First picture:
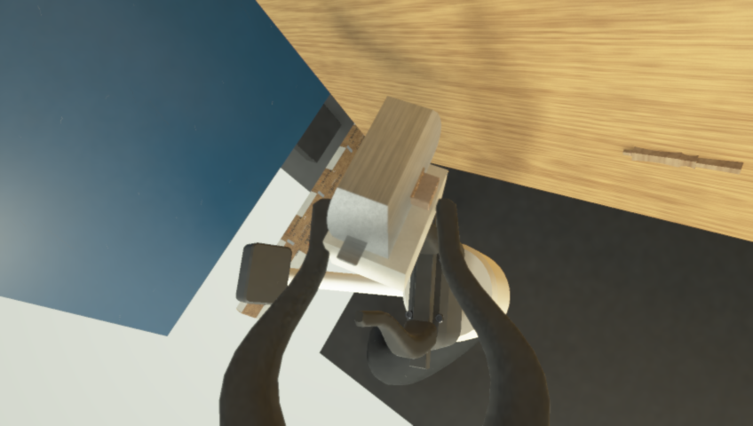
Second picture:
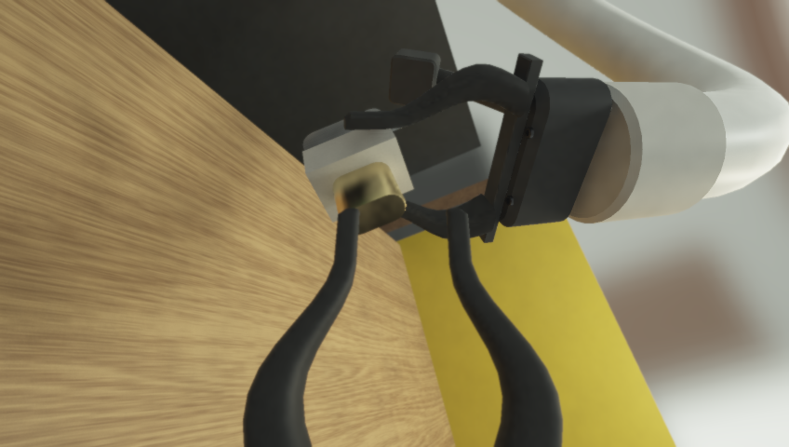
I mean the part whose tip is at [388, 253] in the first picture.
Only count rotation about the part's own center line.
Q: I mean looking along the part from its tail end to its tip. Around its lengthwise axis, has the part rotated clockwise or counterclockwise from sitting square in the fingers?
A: Clockwise

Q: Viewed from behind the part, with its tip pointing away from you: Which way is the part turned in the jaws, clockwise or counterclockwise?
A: Clockwise

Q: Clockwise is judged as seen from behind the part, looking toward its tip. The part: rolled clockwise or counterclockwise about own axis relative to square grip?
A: Clockwise

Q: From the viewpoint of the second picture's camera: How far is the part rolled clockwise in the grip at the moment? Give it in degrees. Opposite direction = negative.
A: -23

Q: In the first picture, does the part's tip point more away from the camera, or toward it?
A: Away
